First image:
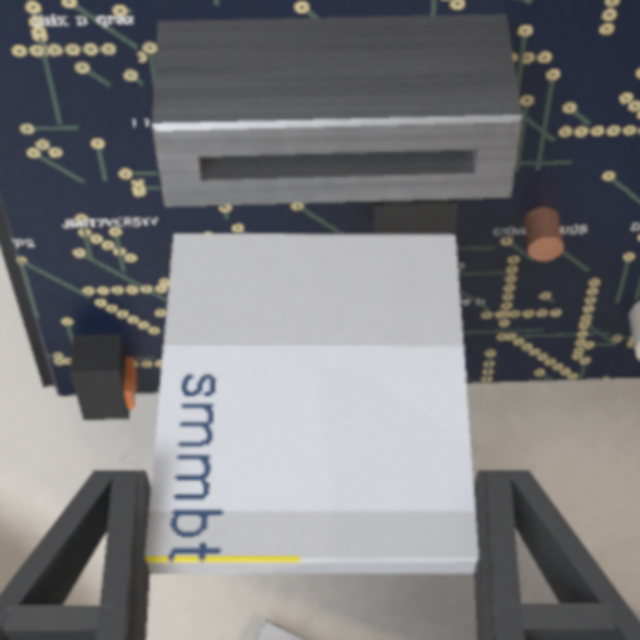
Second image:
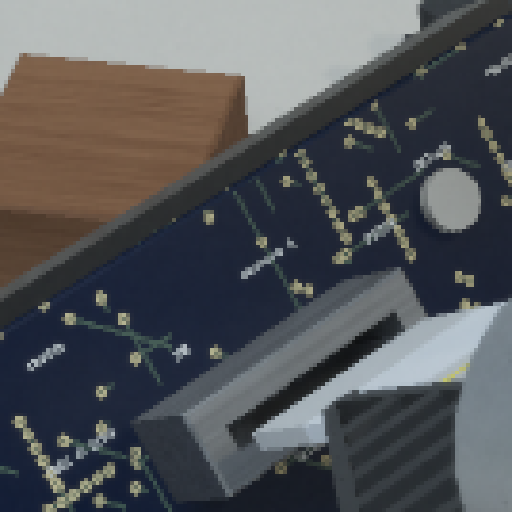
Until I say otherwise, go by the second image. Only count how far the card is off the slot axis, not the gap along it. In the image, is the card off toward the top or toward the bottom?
Bottom
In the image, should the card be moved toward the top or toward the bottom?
Top
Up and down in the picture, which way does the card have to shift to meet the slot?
Up
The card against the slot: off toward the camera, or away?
toward the camera
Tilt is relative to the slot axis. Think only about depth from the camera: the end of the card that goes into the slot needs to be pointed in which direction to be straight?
Toward the camera
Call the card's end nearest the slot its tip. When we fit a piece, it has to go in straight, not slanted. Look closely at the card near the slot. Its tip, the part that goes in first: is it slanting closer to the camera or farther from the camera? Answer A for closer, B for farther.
B
